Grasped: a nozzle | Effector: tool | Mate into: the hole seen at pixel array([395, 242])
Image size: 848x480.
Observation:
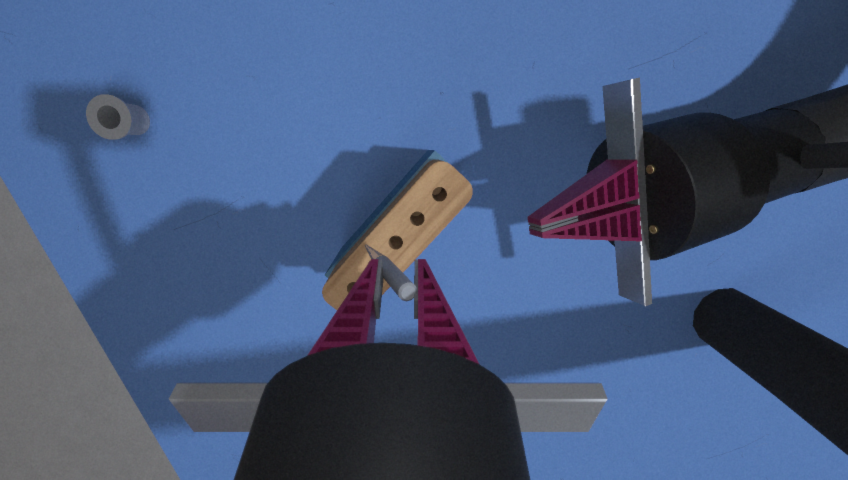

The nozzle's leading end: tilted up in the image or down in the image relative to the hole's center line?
Up
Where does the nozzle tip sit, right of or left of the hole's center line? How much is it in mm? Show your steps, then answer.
Leading end at [365, 245], hole at [395, 242]
Gap along the axis ≈ 2.4 mm
Pushed straight in, it lands at [366, 244]
Its miss has a component of 29.4 px left
Scale that way ≈ 1.79 px/mm
Offset = 29.4 / 1.79 = 16.4 mm
Answer: 16.4 mm left
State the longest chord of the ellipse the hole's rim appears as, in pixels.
14
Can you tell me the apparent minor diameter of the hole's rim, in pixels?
14
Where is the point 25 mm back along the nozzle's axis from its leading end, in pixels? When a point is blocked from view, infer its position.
[377, 258]
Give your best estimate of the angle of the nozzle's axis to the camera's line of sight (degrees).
20
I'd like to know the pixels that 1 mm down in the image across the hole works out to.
1.7
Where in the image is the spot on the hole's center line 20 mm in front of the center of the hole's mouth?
[394, 251]
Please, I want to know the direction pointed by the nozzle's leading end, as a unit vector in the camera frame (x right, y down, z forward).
[-0.36, -0.24, 0.90]
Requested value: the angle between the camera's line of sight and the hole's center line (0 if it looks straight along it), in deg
14
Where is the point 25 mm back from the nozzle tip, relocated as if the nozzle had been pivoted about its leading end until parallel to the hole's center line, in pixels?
[361, 257]
